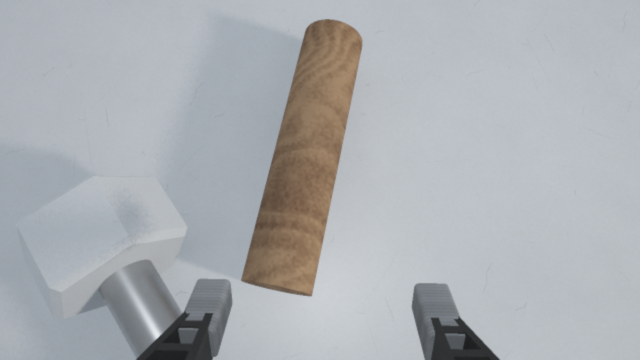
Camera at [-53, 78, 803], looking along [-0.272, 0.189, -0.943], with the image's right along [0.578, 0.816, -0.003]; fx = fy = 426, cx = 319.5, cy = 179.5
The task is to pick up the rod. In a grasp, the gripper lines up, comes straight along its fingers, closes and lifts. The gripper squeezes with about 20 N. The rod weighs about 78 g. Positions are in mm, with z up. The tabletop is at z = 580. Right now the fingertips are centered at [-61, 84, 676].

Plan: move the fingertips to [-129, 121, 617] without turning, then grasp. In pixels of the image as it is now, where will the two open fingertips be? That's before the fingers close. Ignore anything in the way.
[249, 135] and [358, 137]

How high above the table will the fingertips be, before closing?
37 mm

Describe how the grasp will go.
It slips out as the fingers close.

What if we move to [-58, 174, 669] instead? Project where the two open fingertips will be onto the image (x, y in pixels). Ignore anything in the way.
[467, 143] and [620, 145]

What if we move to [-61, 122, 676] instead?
[339, 217] and [509, 220]
